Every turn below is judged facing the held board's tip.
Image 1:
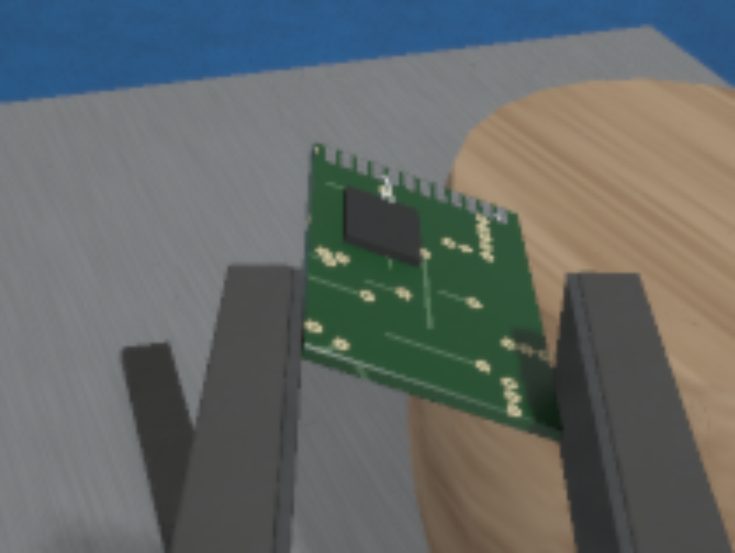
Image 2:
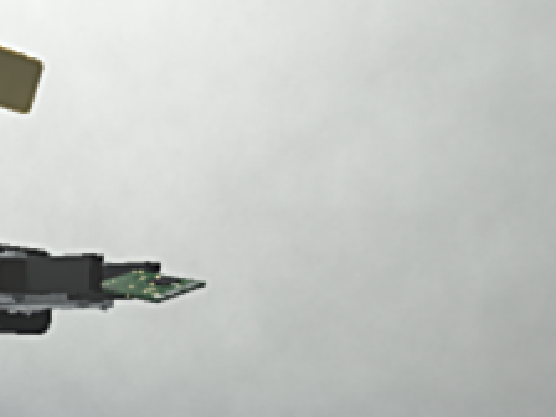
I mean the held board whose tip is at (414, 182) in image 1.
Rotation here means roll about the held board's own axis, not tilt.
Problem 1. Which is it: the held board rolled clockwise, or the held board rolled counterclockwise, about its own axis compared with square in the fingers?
Counterclockwise
